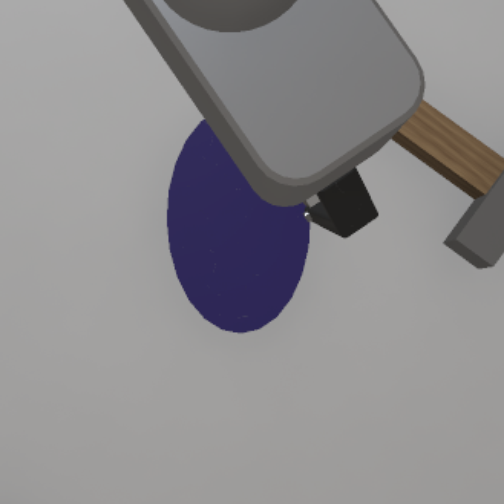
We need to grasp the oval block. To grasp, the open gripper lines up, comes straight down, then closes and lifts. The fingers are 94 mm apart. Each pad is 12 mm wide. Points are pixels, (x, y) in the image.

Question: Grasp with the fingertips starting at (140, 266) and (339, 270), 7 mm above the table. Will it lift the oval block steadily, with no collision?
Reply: Yes.
